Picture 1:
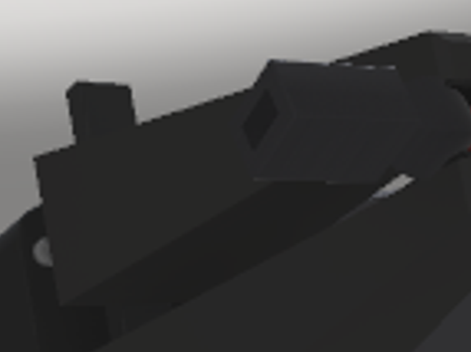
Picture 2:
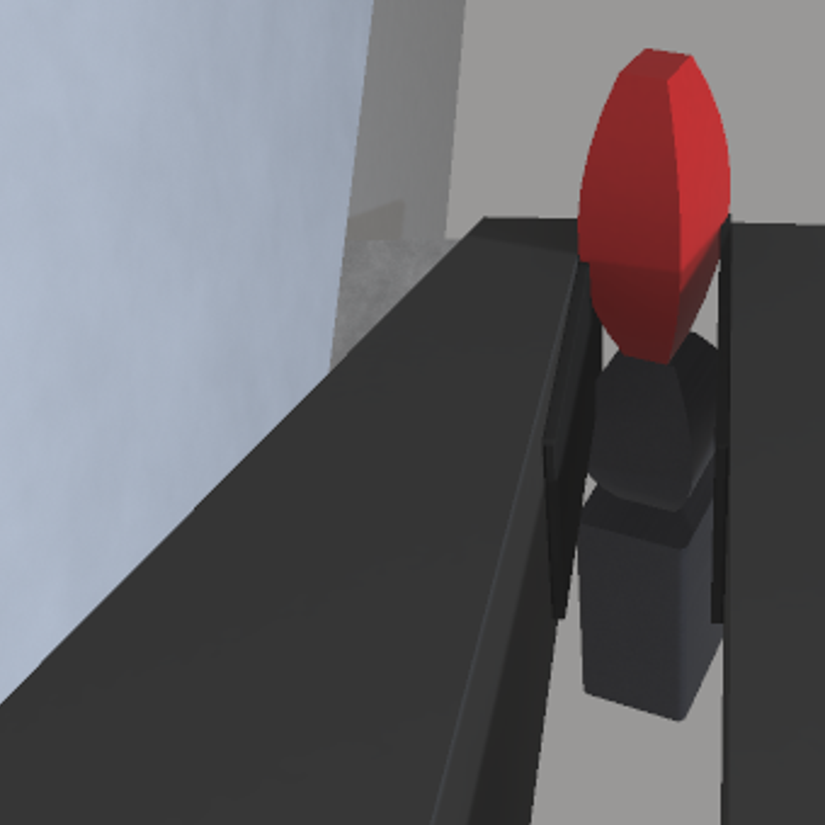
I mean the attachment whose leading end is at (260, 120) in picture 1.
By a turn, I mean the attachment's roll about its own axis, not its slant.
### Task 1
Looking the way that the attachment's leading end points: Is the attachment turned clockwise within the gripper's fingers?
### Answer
Yes
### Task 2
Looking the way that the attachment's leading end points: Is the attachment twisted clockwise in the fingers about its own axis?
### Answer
Yes
